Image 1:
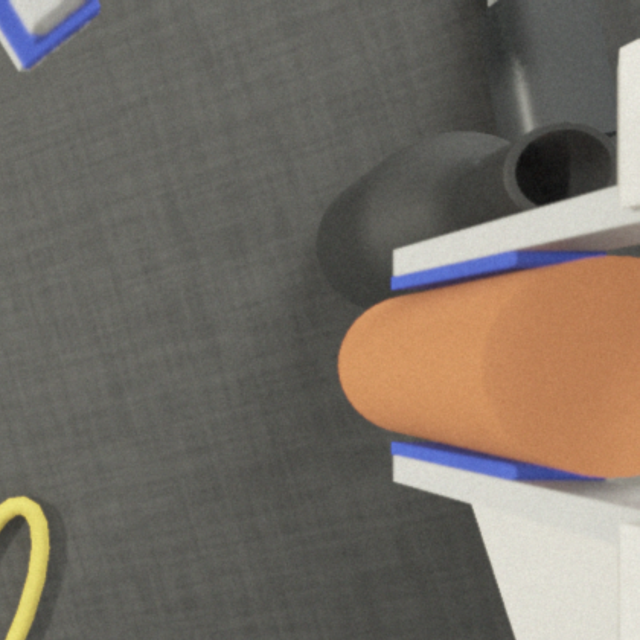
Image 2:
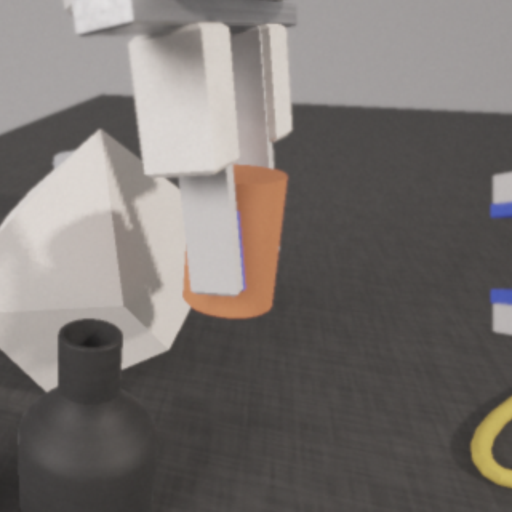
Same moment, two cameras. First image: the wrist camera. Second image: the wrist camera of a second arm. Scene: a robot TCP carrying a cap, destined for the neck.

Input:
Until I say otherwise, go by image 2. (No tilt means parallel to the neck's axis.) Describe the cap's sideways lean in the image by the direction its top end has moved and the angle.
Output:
Left, 1.5°

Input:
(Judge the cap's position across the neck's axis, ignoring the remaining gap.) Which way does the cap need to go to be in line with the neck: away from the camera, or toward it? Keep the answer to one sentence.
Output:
It needs to go toward the camera.

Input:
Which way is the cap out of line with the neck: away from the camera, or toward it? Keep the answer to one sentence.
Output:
It is out of line away from the camera.

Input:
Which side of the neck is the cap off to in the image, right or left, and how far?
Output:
Right, 30.8 mm
